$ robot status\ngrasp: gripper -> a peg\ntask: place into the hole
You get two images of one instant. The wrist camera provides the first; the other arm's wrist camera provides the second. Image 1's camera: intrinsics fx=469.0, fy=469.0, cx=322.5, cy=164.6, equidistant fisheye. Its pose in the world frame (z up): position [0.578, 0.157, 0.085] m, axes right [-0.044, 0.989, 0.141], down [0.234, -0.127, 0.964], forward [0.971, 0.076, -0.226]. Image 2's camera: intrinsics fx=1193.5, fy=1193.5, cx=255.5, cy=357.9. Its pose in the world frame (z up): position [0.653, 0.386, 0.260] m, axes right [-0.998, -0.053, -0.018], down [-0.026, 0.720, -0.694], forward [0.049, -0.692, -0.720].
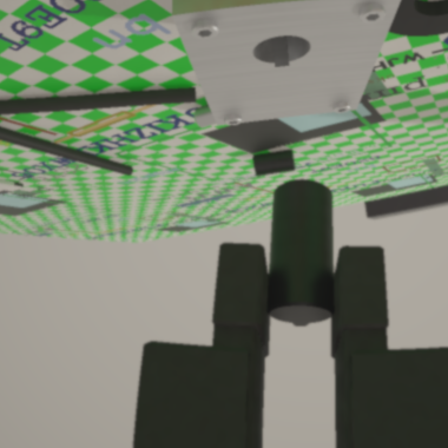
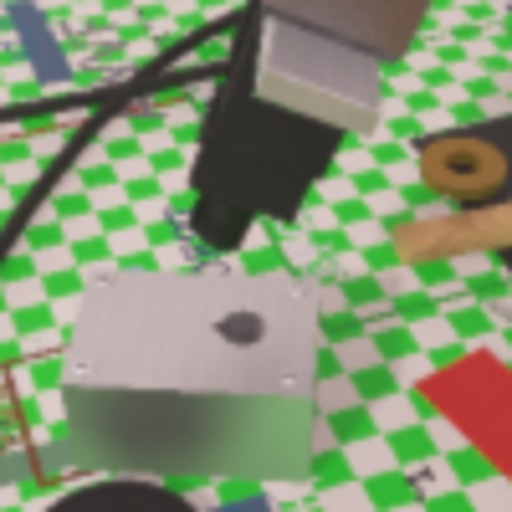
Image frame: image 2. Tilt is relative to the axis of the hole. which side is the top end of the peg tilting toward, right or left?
right

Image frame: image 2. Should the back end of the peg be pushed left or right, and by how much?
Left, 22°

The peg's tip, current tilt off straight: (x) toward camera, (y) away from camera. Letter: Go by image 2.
x

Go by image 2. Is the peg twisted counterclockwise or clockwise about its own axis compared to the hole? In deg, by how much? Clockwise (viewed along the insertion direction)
0°
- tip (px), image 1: (303, 193)
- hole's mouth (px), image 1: (281, 50)
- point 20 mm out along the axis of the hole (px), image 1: (292, 134)
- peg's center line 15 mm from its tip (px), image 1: (301, 257)
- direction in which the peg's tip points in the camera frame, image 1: [0.00, -0.82, 0.58]
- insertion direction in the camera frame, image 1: [-0.14, -0.96, 0.23]
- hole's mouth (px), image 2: (243, 327)
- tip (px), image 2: (217, 237)
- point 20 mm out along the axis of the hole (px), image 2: (241, 272)
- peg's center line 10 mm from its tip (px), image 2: (231, 205)
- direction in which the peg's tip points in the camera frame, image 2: [-0.36, 0.73, 0.58]
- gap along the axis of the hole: 31.9 mm
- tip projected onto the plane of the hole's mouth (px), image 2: (222, 329)
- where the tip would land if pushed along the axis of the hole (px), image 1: (285, 60)
